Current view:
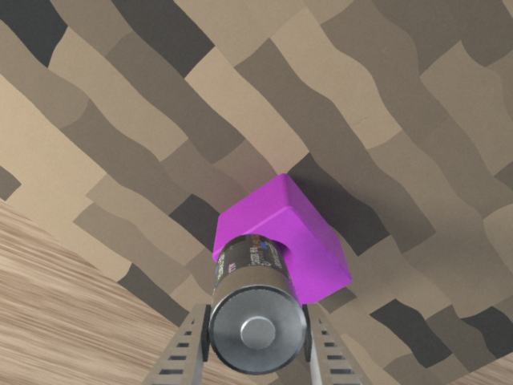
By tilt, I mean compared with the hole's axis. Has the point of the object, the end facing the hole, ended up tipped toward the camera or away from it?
Away from it
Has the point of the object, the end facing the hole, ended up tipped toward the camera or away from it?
Away from it
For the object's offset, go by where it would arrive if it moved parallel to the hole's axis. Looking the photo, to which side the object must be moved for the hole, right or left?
Right
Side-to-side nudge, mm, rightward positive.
8.0 mm
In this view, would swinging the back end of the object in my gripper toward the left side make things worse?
No
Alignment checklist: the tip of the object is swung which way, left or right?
left
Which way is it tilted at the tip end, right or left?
left
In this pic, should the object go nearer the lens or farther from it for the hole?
Farther
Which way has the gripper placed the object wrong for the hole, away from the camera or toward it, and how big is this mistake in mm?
Toward the camera, 21.0 mm.
